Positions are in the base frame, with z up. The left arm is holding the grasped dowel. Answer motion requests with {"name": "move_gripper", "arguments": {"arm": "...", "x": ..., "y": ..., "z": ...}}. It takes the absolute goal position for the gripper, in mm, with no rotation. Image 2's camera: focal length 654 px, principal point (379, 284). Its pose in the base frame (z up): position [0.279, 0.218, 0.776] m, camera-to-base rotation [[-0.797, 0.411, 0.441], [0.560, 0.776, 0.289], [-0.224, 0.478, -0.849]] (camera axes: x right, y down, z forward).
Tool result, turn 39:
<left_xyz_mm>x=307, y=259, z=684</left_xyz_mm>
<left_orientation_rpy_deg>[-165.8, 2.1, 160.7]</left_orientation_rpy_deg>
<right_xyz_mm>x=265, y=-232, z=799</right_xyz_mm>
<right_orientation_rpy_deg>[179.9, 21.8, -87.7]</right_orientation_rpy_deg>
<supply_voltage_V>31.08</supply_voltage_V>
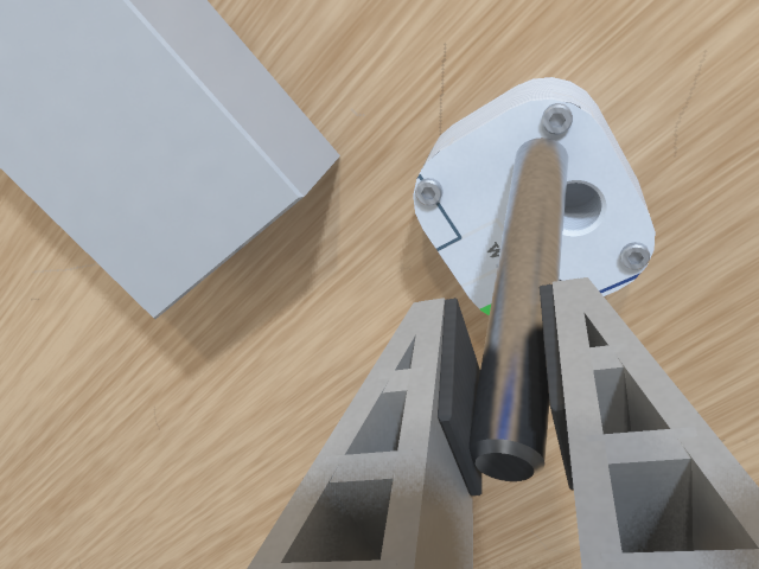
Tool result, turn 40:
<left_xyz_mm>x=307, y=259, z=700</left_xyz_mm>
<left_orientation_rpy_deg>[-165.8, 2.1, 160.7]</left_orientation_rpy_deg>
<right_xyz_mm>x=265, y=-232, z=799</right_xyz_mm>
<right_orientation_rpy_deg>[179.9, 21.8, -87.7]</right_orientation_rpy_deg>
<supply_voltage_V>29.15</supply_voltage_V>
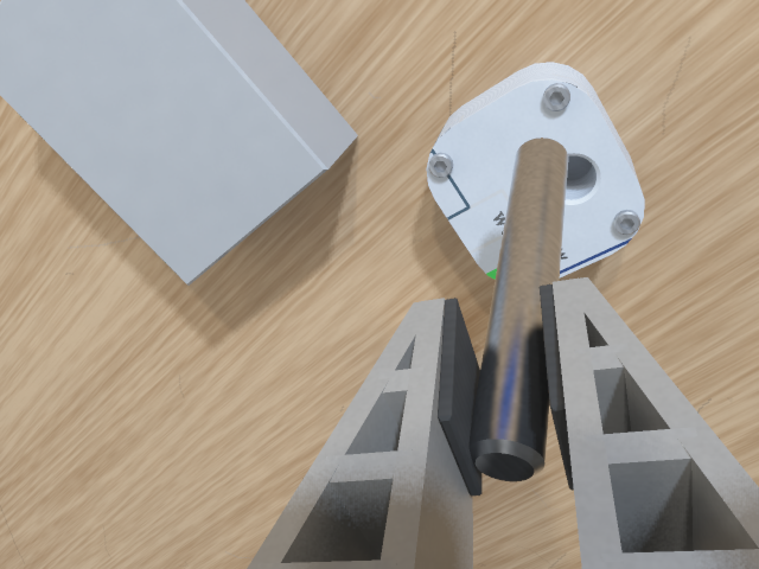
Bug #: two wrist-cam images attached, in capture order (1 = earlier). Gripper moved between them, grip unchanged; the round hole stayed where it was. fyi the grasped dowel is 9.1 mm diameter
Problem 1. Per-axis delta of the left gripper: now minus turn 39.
x=0, y=0, z=16

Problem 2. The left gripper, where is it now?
x=307, y=259, z=700
